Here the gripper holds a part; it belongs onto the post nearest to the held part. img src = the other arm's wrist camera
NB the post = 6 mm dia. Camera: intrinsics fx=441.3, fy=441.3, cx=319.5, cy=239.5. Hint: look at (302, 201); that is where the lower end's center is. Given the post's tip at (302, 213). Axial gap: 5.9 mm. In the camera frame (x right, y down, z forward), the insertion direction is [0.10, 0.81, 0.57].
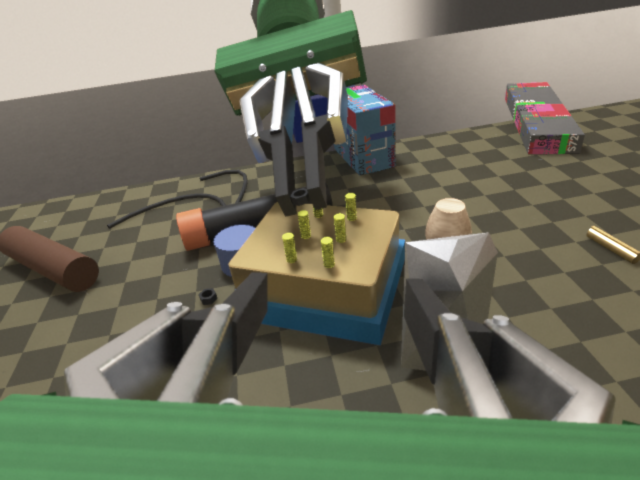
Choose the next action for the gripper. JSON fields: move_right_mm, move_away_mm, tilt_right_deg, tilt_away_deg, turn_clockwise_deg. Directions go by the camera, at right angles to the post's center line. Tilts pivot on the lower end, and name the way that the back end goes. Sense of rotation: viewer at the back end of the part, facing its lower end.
{"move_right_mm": -0.6, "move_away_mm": -3.0, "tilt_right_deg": 9, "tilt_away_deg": -1, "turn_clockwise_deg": 0}
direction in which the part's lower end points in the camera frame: [0.25, 0.79, 0.56]
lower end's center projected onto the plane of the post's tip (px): (303, 210)
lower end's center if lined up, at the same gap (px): (301, 203)
